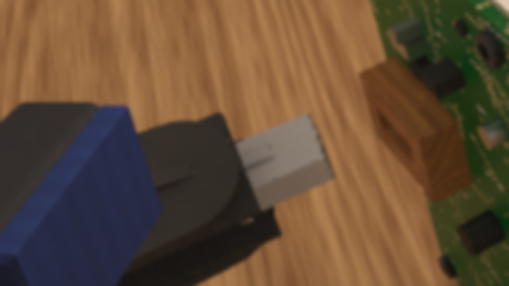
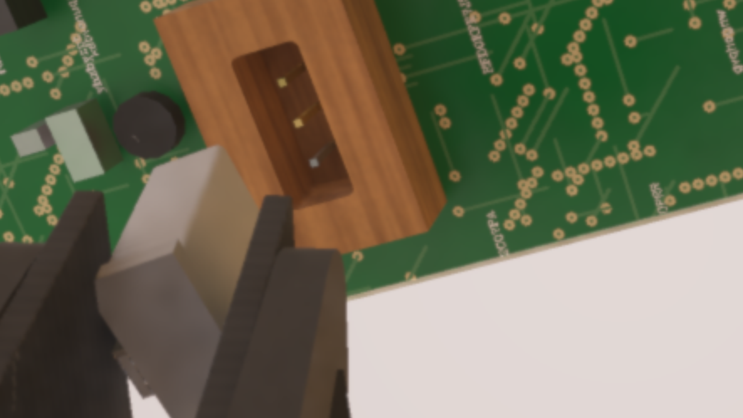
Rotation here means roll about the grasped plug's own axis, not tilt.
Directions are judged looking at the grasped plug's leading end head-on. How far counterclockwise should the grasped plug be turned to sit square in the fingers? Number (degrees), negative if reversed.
23
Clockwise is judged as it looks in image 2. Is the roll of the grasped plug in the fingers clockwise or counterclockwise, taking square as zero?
Counterclockwise
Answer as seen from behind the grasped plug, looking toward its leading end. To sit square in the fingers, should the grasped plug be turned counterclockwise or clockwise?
Clockwise
